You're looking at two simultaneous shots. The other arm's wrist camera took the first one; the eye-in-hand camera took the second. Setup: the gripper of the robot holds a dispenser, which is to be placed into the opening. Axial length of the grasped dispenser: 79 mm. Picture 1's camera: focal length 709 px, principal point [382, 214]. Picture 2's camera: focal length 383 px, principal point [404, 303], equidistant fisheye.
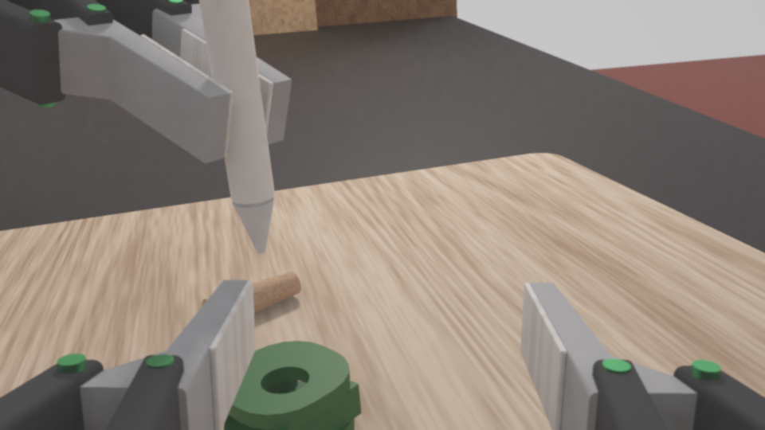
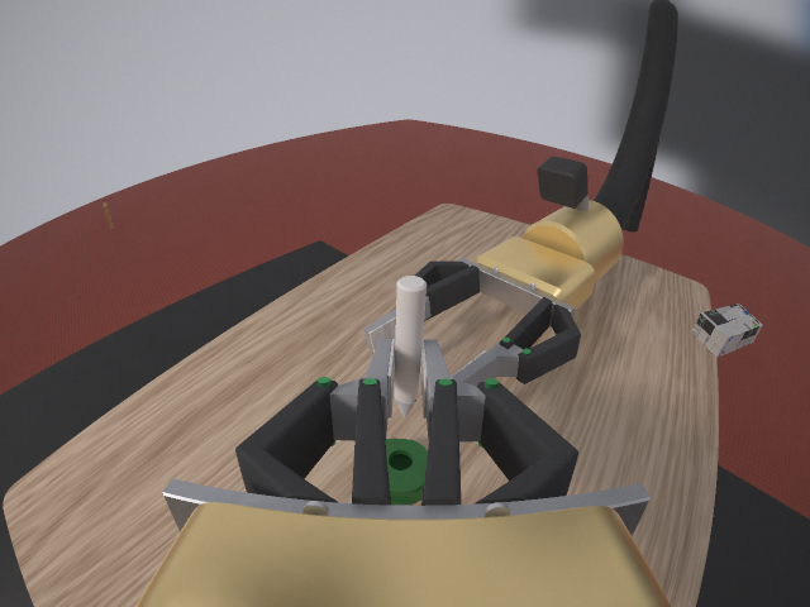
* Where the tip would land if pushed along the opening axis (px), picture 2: [404, 459]
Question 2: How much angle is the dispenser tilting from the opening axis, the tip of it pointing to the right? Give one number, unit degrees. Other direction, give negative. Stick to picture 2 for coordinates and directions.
-2
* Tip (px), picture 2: [404, 416]
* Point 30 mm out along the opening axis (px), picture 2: [400, 431]
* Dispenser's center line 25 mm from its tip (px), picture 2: [406, 382]
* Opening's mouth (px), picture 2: [400, 459]
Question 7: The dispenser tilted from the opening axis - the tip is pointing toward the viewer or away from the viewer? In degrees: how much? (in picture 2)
Toward, 2 degrees
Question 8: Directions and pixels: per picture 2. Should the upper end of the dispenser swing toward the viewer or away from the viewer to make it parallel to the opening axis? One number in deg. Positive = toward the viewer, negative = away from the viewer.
+2
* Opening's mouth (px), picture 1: [285, 379]
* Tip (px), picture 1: [261, 251]
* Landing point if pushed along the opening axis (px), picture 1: [280, 384]
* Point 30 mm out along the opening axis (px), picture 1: [272, 288]
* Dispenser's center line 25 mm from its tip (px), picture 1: [248, 165]
